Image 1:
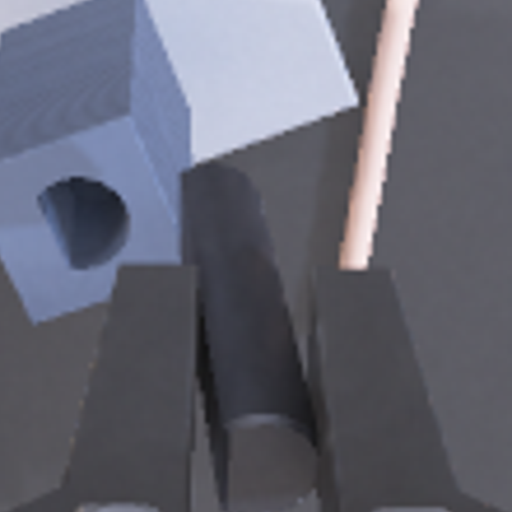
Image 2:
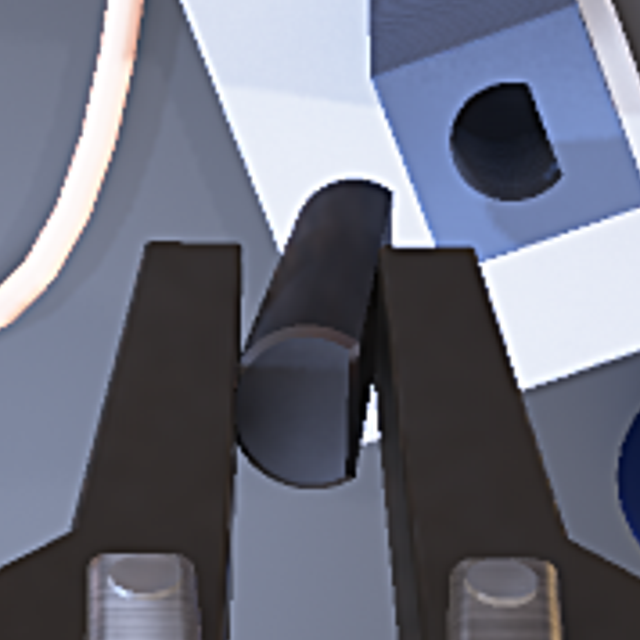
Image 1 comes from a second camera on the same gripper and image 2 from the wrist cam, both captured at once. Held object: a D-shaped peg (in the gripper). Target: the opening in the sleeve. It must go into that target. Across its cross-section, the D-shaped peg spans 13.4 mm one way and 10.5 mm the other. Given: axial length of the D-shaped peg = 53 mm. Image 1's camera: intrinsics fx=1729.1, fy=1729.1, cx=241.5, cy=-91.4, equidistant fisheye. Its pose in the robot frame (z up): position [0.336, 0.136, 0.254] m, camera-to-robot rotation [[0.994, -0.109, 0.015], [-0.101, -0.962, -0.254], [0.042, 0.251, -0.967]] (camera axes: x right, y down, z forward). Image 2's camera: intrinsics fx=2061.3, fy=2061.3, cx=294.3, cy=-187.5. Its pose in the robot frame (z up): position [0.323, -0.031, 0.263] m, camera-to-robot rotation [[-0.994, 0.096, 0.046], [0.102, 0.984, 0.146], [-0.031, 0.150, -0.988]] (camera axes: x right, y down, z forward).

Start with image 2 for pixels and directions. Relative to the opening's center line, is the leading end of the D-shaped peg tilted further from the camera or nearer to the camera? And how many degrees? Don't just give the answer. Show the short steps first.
Leading end at [356, 239]
50 mm back along its center line: [312, 397]
If it were straight, that would be at [355, 457]
The difference has a component of 62.0 px nearer to the camera
At about 11.66 px/mm, that's 62.0 / 11.66 = 5.3 mm
Its back end leans asin(5.3 / 50) = 6° that way, so its leading end points further from the camera
Final answer: 6 degrees further
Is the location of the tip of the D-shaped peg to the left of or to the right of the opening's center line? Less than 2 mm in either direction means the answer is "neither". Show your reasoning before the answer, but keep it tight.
Leading end at [356, 239], opening at [511, 142]
Gap along the axis ≈ 11.0 mm
Pushed straight in, it lands at [356, 204]
Its miss has a component of 161.5 px to the left
Scale that way ≈ 9.1 px/mm
Offset = 161.5 / 9.1 = 17.7 mm
Final answer: Left
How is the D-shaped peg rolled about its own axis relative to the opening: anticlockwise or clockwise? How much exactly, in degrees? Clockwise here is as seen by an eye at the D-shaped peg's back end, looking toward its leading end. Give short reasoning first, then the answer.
Across its leading end, its midline runs from [313, 237] to [398, 241]
Matched to the opening, that would run from [315, 253] to [396, 225]
So it's rolled about 22° clockwise
Final answer: 22 degrees clockwise
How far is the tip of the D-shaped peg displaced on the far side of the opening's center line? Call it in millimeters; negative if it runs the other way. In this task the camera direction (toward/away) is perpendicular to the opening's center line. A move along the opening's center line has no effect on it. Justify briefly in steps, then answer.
Image 2: leading end at [356, 239], opening at [511, 142]
Image 1: leading end at [208, 207], opening at [79, 223]
Let g be the gap along the axis, d the offset away from image 2's camera, and s the offset to the right in image 2
s ≈ -17.8 mm
In image 2 it looks 6.3 mm out along the axis: 0.31 g + 0.94 d + 0.12 s = 6.3
In image 1 it looks -3.9 mm out along the axis: 0.42 g - 0.88 d + 0.22 s = -3.9
Solving: g = 11.1 mm, d = 5.3 mm
Final answer: 5.3
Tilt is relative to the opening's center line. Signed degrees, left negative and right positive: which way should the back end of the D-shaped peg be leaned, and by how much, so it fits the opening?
+3°
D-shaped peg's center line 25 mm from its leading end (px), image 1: [229, 316]
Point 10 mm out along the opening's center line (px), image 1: [75, 256]
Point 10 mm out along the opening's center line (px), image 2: [518, 171]
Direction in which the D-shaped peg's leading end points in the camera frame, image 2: [0.10, -0.05, 0.99]
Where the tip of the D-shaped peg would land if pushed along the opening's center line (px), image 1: [206, 172]
